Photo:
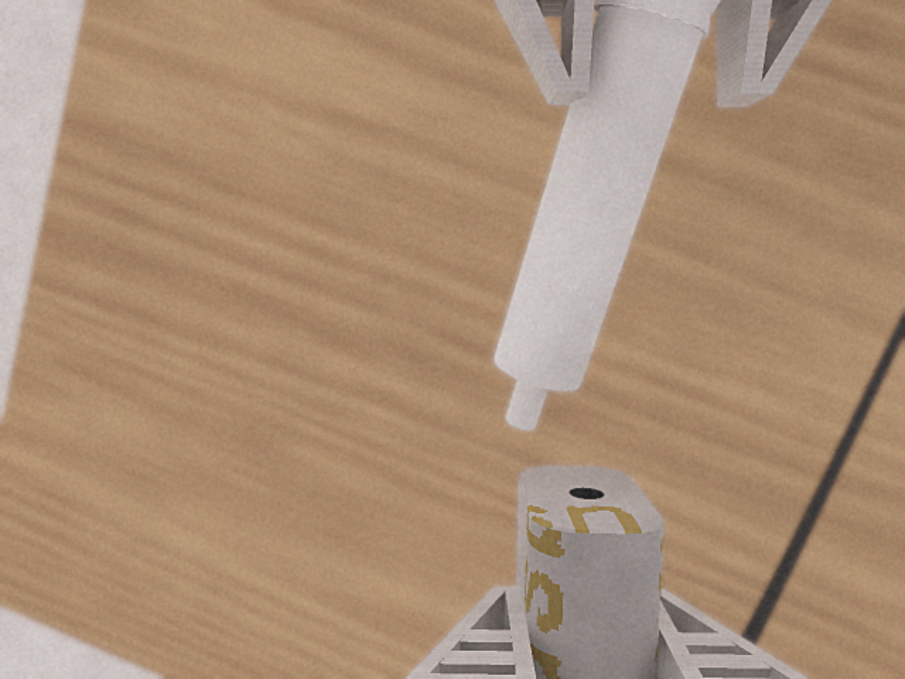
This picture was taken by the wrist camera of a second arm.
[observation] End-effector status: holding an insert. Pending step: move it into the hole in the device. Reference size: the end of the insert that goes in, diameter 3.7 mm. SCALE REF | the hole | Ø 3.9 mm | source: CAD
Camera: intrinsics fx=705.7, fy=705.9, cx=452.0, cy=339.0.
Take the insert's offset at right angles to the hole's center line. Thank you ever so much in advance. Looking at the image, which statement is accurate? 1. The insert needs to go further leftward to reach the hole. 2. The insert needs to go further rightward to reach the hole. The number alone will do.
2

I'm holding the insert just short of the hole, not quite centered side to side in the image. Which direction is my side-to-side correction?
Rightward.

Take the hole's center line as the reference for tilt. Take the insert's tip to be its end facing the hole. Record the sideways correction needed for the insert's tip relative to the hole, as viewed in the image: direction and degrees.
Right, 16°

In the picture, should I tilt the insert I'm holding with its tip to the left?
No

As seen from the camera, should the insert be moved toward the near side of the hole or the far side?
near

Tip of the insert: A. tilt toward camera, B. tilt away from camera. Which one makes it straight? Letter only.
A

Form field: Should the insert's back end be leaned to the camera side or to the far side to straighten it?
The back end should be leaned 9° to the far side.

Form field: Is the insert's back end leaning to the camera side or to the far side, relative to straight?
The back end leans 9° to the camera side.
